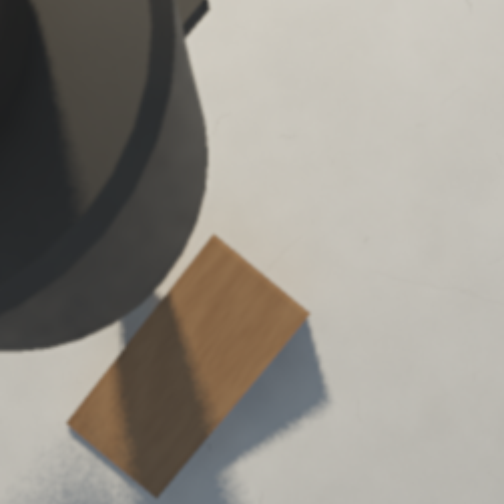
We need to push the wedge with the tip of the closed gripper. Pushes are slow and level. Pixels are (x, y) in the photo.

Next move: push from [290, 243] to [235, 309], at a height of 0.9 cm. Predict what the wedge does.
It slides along with almost no turn.
